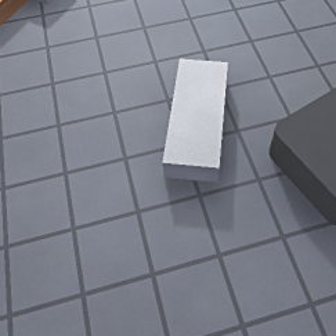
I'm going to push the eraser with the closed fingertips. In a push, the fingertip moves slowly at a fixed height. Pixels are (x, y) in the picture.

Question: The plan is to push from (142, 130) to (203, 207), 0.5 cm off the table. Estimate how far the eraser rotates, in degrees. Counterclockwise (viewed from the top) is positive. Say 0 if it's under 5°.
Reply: 21

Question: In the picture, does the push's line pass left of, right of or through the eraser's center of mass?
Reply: Left of it

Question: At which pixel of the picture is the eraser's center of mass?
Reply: (197, 116)

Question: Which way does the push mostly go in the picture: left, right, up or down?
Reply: down
